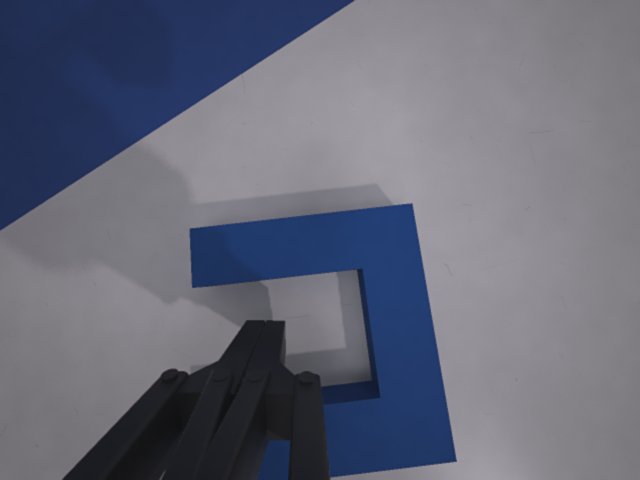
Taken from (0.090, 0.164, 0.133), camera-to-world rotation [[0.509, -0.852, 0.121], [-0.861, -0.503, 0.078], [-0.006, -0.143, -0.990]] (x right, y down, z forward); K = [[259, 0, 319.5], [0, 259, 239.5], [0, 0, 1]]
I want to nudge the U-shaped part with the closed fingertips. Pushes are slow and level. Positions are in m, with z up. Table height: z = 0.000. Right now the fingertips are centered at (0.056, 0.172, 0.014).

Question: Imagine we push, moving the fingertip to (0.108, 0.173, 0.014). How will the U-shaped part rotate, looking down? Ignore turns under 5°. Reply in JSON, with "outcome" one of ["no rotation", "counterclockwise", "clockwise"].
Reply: {"outcome": "clockwise"}

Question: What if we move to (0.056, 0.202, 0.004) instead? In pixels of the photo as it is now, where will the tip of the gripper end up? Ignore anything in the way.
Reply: (218, 299)
